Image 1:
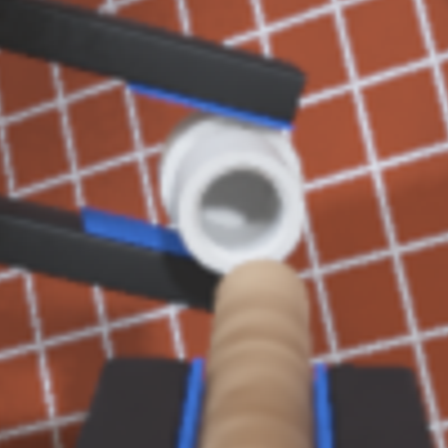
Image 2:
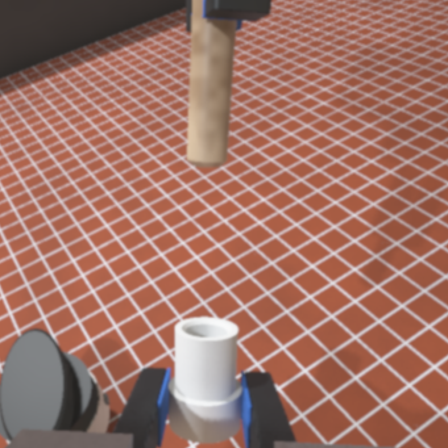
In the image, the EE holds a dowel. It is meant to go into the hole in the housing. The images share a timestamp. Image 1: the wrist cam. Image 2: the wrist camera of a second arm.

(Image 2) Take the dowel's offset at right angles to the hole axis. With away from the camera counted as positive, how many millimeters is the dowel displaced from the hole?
-1.3 mm
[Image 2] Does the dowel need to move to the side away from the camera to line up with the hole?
Yes
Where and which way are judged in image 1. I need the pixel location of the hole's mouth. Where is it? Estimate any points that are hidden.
(241, 213)
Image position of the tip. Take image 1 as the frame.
(262, 298)
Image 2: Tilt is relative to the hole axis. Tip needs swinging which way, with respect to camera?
Toward the camera.
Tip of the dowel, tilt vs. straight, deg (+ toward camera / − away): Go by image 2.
-6°
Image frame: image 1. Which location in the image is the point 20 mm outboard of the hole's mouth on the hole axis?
(258, 261)
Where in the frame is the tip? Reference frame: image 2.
(206, 166)
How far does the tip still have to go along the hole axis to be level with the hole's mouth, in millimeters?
35.4 mm
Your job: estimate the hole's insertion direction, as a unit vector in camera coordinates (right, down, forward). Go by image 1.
[-0.04, -0.15, 0.99]
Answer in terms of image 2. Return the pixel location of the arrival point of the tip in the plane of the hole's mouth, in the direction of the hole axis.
(203, 330)
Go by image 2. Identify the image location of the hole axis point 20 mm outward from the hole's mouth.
(208, 240)
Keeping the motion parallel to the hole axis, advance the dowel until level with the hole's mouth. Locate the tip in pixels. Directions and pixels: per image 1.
(232, 205)
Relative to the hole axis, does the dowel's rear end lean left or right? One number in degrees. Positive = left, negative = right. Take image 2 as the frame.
-2
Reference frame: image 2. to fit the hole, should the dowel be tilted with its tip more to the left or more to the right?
right
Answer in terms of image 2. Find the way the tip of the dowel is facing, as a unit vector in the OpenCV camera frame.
[-0.03, 0.93, 0.37]
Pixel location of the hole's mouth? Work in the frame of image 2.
(206, 328)
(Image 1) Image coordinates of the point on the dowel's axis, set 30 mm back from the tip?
(257, 427)
